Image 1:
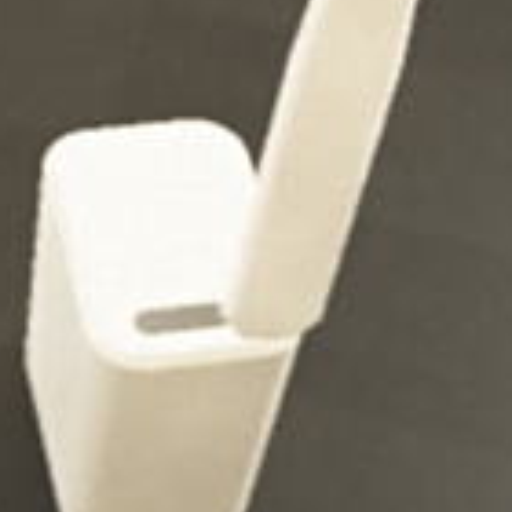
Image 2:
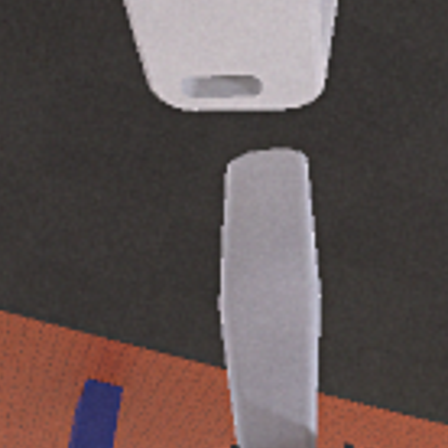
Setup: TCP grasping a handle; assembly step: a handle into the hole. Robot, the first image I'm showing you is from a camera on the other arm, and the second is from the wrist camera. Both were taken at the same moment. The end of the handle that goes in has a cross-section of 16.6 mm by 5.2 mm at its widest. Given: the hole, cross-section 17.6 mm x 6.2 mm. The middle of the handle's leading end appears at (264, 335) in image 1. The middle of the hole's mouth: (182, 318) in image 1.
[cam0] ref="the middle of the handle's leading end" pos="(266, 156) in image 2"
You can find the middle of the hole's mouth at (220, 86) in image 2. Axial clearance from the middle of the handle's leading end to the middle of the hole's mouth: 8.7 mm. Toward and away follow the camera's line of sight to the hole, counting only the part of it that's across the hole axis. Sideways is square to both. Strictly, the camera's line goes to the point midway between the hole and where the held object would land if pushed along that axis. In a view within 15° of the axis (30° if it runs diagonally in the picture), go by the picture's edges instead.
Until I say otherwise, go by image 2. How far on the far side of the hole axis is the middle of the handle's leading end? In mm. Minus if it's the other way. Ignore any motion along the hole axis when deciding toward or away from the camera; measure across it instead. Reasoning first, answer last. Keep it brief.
Image 2: leading end at (266, 156), hole at (220, 86)
Image 1: leading end at (264, 335), hole at (182, 318)
Let g be the gap along the axis, d the offset away from image 2's camera, and s the offset to the right in image 2
s ≈ 12.5 mm
In image 2 it looks 11.9 mm out along the axis: 0.71 g + 0.7 d - 0.04 s = 11.9
In image 1 it looks 0.0 mm out along the axis: 0.64 g - 0.76 d + 0.08 s = 0.0
Solving: g = 8.8 mm, d = 8.8 mm
So: +8.8
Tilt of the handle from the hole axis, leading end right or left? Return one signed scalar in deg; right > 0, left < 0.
-4
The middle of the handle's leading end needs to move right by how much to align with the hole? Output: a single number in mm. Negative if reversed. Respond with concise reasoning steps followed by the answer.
Leading end at (266, 156), hole at (220, 86)
Gap along the axis ≈ 8.7 mm
Pushed straight in, it lands at (272, 126)
Its miss has a component of 59.0 px right
Scale that way ≈ 4.73 px/mm
Offset = 59.0 / 4.73 = 12.5 mm
So: -12.5
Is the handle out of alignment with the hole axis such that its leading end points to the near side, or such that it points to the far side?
Far side
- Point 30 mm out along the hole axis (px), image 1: (208, 196)
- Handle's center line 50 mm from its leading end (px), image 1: (352, 40)
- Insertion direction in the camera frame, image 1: [0.01, 0.57, 0.82]
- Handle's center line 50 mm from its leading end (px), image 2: (270, 312)
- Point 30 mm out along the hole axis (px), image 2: (193, 201)
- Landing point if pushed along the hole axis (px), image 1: (254, 367)
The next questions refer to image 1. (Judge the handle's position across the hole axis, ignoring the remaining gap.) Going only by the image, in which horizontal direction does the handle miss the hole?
Rightward
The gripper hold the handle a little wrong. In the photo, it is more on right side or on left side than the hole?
Right side
